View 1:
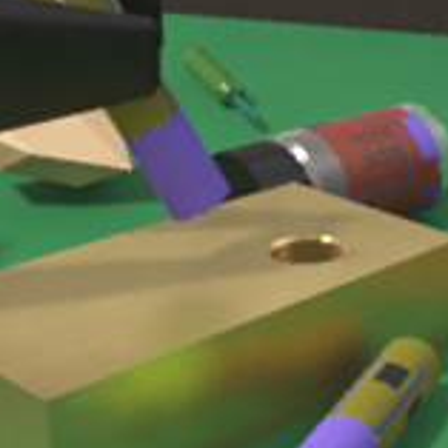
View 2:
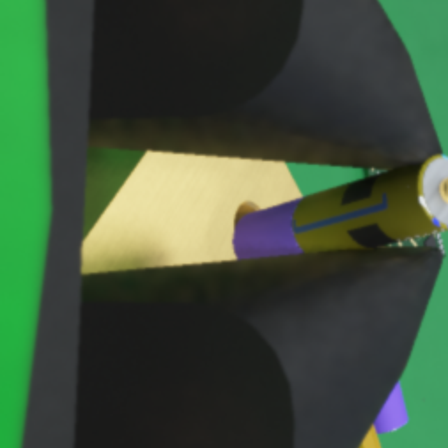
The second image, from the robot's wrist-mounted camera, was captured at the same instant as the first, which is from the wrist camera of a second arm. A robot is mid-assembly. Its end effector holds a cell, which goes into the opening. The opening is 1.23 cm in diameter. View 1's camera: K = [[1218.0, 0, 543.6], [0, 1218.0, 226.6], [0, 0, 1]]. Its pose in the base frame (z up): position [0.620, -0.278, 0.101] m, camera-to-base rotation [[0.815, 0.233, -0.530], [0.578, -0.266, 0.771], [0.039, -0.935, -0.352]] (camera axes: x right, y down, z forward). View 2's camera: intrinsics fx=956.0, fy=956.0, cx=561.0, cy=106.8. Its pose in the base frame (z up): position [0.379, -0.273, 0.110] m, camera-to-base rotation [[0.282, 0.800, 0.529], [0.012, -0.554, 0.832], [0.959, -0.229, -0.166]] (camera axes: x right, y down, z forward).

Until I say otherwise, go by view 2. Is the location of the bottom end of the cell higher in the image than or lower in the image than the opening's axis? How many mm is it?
lower, 1.3 mm
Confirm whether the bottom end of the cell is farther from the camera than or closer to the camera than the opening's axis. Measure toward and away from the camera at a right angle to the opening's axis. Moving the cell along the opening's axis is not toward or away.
closer
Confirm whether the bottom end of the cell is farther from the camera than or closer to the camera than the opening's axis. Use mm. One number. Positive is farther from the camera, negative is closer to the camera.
-17.1
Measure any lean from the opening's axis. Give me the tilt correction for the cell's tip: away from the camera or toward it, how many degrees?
Toward the camera, 26°
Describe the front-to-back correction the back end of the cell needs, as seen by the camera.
Leaning away from the camera
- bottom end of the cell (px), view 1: (202, 205)
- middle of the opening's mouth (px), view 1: (307, 249)
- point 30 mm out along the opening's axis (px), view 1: (301, 80)
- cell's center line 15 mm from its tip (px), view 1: (154, 127)
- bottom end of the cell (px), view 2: (258, 243)
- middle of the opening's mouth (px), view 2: (253, 236)
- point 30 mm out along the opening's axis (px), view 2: (405, 202)
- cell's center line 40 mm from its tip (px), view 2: (427, 196)
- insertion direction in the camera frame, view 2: [-0.96, 0.23, 0.17]
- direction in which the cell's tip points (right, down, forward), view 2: [-0.78, 0.25, 0.58]
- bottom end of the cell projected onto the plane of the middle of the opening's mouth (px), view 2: (204, 255)
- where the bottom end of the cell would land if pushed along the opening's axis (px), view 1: (205, 260)
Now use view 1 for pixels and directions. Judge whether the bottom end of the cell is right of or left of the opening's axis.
left
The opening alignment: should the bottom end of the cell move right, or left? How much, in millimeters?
right, 16.9 mm
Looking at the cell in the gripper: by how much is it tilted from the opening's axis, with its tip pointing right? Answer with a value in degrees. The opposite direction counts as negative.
26
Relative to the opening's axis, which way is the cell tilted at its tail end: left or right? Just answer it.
left
